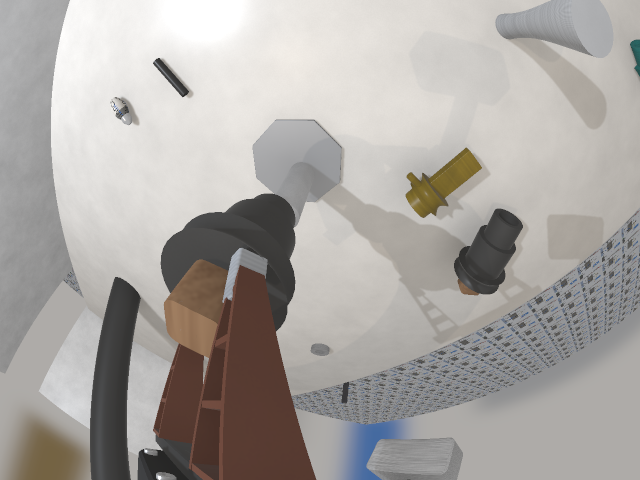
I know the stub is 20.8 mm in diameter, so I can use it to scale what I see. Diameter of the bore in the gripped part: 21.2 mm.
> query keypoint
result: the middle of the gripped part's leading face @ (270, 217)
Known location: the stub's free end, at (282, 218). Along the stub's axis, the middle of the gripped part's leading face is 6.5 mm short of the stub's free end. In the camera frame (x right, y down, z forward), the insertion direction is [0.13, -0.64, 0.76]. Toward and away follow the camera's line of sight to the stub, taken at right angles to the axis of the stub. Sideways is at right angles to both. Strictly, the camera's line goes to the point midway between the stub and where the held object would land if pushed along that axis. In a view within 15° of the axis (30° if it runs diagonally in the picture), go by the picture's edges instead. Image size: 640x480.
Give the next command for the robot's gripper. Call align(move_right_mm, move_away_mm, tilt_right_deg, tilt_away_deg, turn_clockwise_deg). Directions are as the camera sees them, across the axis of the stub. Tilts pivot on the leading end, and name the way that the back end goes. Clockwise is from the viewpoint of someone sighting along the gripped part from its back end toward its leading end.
align(6.4, 2.3, 5, 9, 0)
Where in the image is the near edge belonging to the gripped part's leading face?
(280, 196)
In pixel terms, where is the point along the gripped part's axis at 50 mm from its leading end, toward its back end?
(235, 266)
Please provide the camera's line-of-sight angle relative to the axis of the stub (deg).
38°
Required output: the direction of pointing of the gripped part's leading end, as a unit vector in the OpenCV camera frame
[0.13, -0.49, 0.86]
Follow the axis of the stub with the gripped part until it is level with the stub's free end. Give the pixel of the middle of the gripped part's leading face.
(273, 211)
